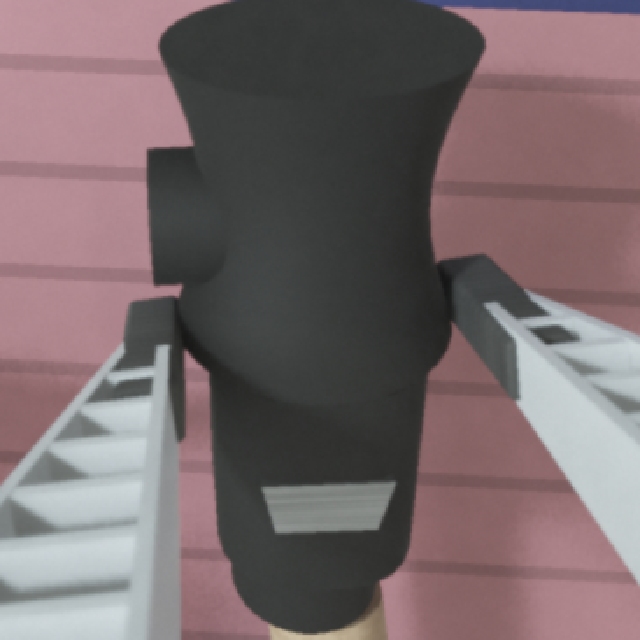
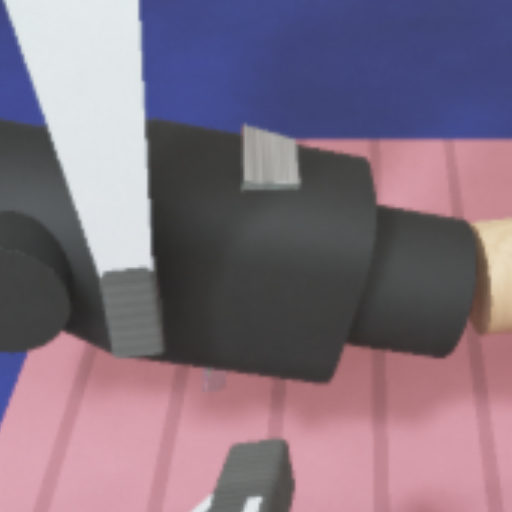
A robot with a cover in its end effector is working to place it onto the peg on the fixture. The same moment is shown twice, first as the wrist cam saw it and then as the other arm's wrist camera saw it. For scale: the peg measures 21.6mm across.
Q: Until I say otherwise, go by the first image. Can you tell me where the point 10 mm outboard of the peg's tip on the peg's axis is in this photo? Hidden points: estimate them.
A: [316, 544]
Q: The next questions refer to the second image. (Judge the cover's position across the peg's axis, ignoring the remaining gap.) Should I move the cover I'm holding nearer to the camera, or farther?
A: I should move it farther.
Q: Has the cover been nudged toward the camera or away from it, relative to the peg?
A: Toward it
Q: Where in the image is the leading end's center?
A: [452, 289]
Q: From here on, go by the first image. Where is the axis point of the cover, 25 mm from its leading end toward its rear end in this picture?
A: [305, 472]
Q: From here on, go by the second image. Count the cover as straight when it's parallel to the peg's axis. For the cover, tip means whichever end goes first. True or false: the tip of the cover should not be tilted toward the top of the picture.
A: False
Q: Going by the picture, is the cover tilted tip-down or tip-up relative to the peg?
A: tip-down
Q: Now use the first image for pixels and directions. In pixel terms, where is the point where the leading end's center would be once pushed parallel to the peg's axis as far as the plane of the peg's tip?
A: [306, 596]
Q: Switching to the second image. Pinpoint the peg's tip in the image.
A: [474, 279]
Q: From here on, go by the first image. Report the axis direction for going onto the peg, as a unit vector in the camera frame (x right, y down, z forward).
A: [0.15, 0.96, 0.23]
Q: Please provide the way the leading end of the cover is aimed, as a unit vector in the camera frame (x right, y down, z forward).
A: [0.06, 0.88, 0.48]
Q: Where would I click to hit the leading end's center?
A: [303, 571]
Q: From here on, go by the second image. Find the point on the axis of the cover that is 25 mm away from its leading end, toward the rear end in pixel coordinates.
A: [321, 268]
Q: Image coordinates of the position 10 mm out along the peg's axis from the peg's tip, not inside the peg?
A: [423, 285]
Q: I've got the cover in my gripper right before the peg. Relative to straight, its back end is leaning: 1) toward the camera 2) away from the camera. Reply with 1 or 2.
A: 1
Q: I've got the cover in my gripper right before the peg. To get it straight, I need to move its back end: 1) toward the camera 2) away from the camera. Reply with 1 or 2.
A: 2
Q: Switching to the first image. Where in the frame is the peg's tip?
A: [322, 591]
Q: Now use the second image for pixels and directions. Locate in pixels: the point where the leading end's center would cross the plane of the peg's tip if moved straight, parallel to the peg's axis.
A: [479, 285]
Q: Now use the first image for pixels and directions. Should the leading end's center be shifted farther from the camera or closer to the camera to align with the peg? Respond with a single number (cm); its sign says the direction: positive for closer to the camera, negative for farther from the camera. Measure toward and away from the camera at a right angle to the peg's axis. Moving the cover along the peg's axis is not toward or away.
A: -0.11
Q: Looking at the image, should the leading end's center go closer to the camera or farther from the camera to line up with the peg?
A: farther
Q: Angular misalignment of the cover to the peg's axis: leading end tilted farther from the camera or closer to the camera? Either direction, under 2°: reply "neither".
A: farther
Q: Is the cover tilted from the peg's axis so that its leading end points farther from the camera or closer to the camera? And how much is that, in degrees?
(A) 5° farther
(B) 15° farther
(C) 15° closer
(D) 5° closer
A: B
